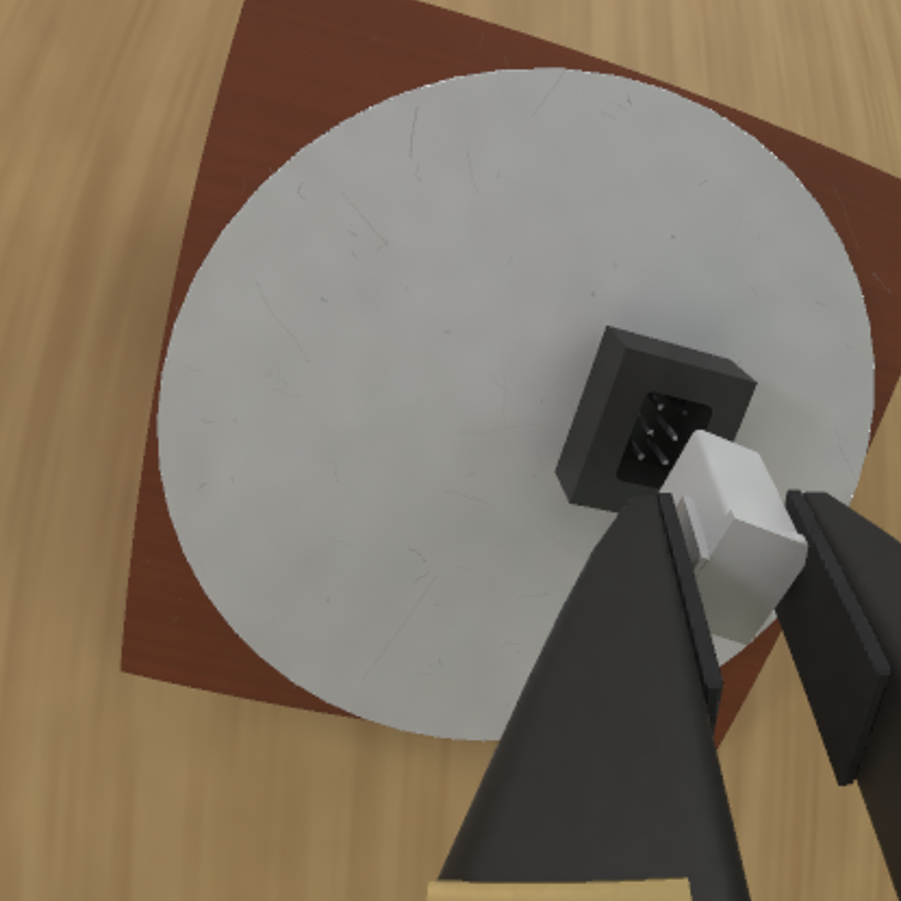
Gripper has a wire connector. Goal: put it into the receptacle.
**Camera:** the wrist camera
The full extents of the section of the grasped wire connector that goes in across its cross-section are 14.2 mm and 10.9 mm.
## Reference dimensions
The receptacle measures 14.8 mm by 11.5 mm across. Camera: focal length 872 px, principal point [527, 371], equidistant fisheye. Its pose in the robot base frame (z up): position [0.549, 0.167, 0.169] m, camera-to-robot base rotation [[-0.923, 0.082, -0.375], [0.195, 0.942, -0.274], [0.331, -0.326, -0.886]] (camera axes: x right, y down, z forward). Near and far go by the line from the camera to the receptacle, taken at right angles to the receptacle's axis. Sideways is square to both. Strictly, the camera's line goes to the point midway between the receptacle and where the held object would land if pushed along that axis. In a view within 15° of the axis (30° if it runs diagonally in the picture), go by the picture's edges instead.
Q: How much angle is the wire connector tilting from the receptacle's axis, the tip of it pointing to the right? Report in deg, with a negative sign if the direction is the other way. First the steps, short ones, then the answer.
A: Tip at [705, 481]
20 mm back along its center line: [734, 562]
If it were straight, that would be at [762, 554]
The difference has a component of 27.7 px to the left
At about 8.22 px/mm, that's 27.7 / 8.22 = 3.4 mm
Its rear end leans asin(3.4 / 20) = 10° that way, so its tip points to the right
Answer: 10

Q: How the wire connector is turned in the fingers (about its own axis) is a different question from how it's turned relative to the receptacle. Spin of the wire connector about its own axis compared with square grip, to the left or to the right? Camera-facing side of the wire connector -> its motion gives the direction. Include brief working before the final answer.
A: Across its tip, its midline runs from [681, 520] to [729, 440]
Square in the fingers, that would run from [700, 523] to [710, 436]
So it's rolled about 24° to the right
Answer: right

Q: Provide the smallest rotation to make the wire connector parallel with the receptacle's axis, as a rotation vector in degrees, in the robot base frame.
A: [3, -8, 6]

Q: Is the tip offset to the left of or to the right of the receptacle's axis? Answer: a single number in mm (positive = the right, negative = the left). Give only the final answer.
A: 1.3

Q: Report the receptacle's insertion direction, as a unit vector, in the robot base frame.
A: [-0.21, -0.61, -0.77]

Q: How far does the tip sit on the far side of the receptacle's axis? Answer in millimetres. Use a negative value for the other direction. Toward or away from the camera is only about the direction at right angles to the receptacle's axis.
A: 3.0

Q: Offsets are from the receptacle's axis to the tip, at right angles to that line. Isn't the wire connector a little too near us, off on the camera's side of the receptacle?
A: No

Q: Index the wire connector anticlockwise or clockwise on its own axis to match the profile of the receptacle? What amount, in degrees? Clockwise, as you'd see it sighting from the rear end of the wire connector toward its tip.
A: 6 deg anticlockwise

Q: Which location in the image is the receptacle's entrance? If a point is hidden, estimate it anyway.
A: [664, 443]

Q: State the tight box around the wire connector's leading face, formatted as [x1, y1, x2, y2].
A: [648, 426, 762, 532]

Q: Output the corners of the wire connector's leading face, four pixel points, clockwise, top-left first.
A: [695, 426], [762, 453], [713, 532], [648, 508]

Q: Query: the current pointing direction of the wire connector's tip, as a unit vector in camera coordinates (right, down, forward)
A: [0.00, -0.39, 0.92]

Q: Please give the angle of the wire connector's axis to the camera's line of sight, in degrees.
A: 32

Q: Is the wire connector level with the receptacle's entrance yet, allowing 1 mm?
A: no

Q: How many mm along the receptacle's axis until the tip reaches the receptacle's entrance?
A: 10.2 mm

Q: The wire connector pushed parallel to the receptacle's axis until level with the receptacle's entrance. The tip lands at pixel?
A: [681, 451]
